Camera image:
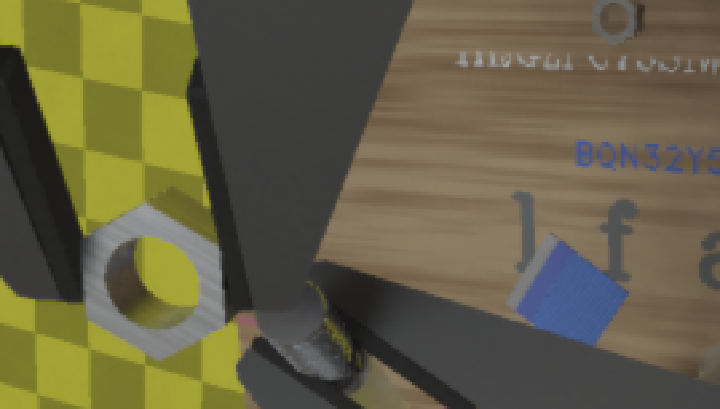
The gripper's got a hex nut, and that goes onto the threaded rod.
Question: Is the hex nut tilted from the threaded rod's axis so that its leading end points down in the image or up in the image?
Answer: up

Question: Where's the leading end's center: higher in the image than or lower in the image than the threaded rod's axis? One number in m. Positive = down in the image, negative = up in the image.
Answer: 0.0001

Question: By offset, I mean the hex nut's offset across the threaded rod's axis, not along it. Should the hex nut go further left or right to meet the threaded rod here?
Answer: right

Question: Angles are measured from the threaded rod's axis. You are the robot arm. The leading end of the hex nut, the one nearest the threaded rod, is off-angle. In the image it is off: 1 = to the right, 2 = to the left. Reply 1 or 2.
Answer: 1
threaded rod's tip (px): (290, 310)
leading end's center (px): (179, 262)
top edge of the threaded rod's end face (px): (291, 275)
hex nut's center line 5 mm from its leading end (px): (159, 277)
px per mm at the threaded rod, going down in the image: 9.0
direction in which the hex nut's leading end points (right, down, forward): [0.08, -0.35, 0.93]
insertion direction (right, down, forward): [-0.02, 0.20, 0.98]
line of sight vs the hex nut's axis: 26°
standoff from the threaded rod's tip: 0.0194 m
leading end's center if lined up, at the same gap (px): (249, 261)
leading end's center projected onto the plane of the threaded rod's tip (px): (228, 311)
